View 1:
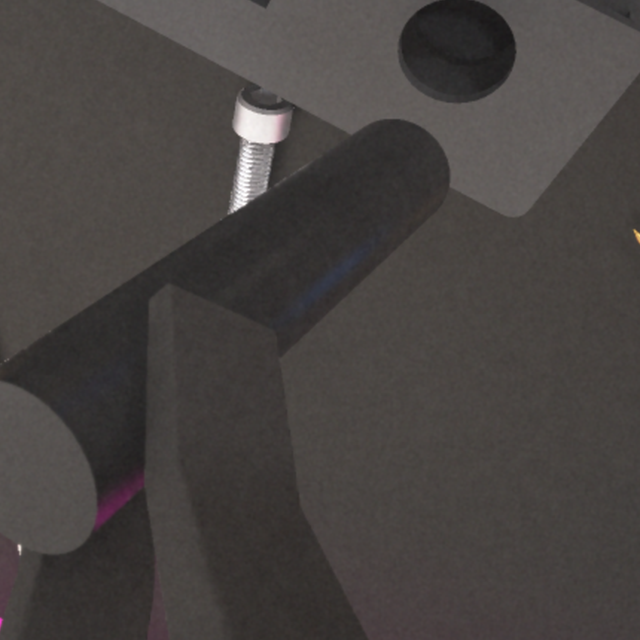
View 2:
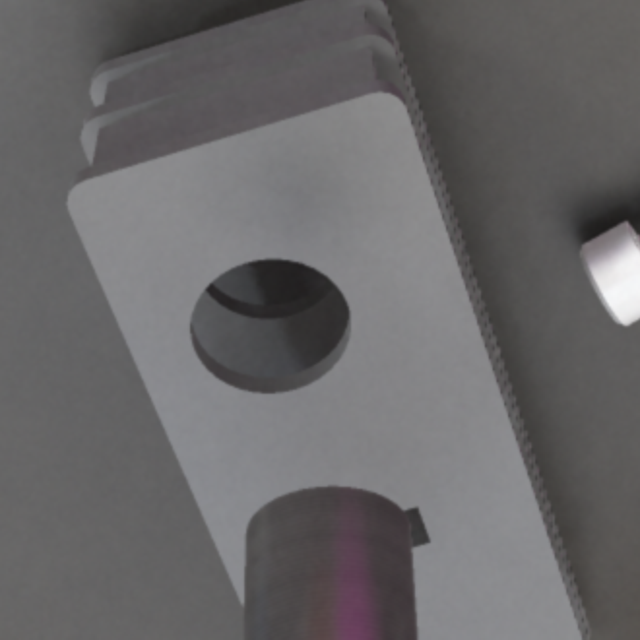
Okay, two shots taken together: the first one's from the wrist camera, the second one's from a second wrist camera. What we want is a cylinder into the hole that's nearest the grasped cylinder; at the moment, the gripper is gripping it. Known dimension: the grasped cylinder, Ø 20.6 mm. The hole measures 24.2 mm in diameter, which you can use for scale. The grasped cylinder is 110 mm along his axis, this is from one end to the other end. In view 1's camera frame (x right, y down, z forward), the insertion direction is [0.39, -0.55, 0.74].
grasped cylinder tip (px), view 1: (395, 172)
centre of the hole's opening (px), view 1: (455, 52)
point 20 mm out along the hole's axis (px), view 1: (440, 94)
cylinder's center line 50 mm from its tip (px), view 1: (273, 267)
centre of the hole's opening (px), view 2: (271, 327)
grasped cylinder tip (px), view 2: (328, 533)
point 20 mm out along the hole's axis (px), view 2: (272, 415)
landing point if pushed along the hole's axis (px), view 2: (315, 323)
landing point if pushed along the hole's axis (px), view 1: (433, 72)

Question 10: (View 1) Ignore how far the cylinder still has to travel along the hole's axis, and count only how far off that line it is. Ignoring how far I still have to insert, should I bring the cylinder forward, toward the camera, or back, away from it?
I should bring it forward.

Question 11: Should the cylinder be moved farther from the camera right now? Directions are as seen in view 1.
No

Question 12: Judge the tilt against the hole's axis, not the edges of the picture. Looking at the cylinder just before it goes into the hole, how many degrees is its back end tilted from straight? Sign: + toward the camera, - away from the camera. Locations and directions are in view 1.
+9°

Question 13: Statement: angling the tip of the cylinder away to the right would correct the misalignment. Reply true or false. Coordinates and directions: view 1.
false
